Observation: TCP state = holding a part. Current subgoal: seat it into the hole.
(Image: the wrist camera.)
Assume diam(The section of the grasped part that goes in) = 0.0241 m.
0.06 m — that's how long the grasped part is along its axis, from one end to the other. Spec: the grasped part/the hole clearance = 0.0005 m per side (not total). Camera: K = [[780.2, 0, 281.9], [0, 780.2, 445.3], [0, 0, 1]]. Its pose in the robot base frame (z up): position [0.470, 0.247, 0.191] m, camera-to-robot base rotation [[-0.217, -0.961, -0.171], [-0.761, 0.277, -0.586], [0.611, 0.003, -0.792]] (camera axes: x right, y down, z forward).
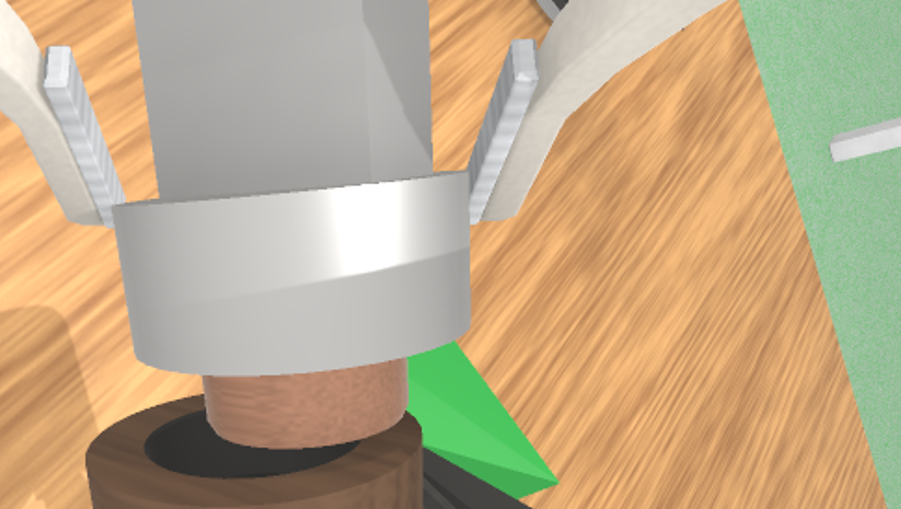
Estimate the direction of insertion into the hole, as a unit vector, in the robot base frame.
[-0.97, 0.00, -0.24]

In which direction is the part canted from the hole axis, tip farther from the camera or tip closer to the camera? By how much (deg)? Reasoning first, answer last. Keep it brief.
If it were straight, the part would be seen about 71° from end-on
It's seen about 73° from end-on
Its tail end leans 73 - 71 = 2° farther from the camera, so its tip points closer to the camera
Final answer: 2 degrees closer

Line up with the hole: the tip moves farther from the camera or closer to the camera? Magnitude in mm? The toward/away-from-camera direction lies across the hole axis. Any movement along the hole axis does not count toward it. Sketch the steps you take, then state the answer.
Tip at [308, 415], hole at [254, 434]
Gap along the axis ≈ 1.1 mm
Pushed straight in, it lands at [308, 424]
Its miss has a component of 7.0 px farther from the camera
Scale that way ≈ 2.83 px/mm
Offset = 7.0 / 2.83 = 2.5 mm
Final answer: 2.5 mm closer

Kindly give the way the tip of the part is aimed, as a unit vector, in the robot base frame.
[-0.98, -0.01, -0.20]

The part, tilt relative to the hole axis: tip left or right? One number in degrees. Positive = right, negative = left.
2

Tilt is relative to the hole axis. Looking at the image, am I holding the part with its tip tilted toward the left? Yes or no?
No

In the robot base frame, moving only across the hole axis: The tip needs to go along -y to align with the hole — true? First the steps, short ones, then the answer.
Move right ≈ -6.6 mm, along [-0.15, -0.78, 0.61]
Move farther from the camera ≈ -2.5 mm, along [0.19, -0.63, -0.76]
y: -6.6 × -0.78 + -2.5 × -0.63 = 6.7 mm
Final answer: no

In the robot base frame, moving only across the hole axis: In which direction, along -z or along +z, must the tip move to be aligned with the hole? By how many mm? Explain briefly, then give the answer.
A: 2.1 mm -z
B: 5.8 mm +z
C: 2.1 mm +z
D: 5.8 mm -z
Move right ≈ -6.6 mm, along [-0.15, -0.78, 0.61]
Move farther from the camera ≈ -2.5 mm, along [0.19, -0.63, -0.76]
z: -6.6 × 0.61 + -2.5 × -0.76 = -2.1 mm
Final answer: A

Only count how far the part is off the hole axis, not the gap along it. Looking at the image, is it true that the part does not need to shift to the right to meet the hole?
Yes

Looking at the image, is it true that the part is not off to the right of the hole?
No

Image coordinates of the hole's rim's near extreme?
[252, 476]

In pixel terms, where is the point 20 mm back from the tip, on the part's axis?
[293, 245]

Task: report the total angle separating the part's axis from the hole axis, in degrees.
2
